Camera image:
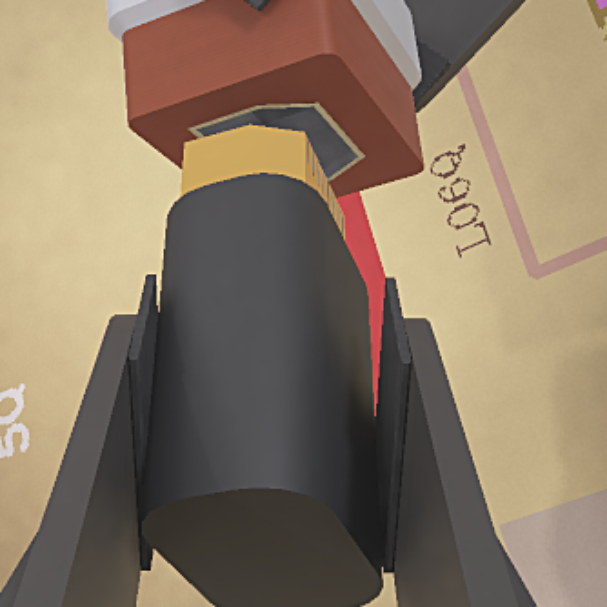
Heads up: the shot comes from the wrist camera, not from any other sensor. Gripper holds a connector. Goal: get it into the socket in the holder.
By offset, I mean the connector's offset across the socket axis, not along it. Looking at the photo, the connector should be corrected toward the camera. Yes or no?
No

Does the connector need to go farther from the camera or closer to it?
Farther from the camera, by 6.2 mm.

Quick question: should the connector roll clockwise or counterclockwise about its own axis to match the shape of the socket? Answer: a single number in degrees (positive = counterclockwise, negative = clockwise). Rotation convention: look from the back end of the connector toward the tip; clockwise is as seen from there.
5

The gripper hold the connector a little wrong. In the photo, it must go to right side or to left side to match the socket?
Right side

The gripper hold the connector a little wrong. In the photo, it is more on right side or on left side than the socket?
Left side

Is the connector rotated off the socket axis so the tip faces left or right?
Right

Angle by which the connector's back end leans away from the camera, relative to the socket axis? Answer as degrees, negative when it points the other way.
-18
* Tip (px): (272, 187)
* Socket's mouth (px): (286, 148)
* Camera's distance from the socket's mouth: 13.4 cm
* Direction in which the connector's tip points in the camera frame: [0.00, -0.80, 0.59]
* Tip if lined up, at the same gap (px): (293, 209)
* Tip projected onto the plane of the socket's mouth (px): (264, 124)
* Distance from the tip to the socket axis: 6.6 mm
